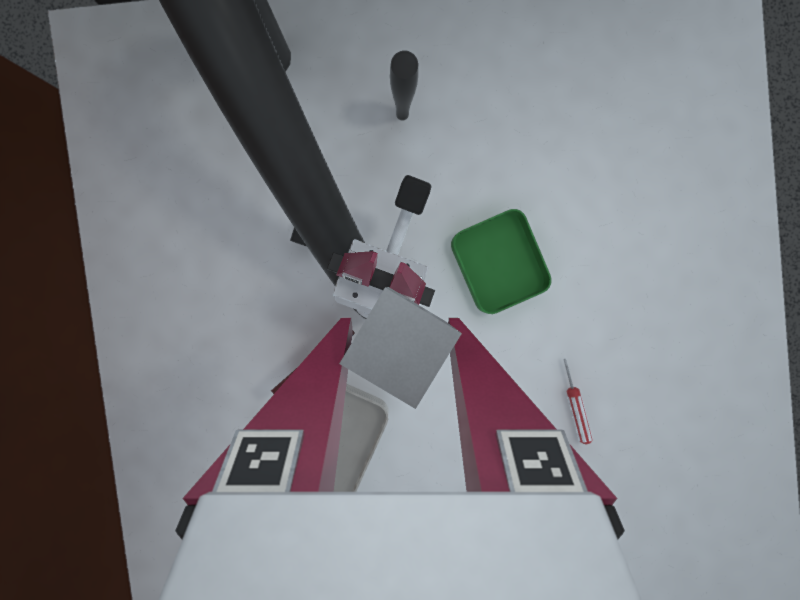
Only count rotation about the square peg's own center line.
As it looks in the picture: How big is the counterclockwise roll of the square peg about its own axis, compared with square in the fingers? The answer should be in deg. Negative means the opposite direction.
-31.0
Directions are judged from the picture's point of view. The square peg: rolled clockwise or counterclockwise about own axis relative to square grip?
Clockwise
